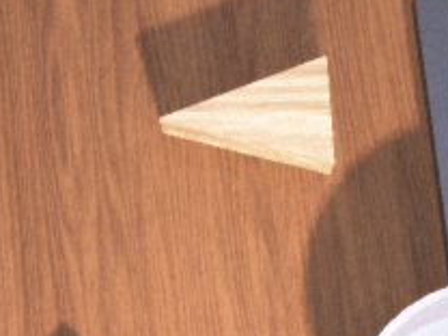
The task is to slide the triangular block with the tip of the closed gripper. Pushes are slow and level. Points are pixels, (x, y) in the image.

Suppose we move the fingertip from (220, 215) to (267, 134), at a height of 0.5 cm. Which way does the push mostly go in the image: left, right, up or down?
up

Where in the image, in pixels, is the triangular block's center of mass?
(272, 119)

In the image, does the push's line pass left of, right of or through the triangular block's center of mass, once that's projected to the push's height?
Through it

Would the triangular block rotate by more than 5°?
No
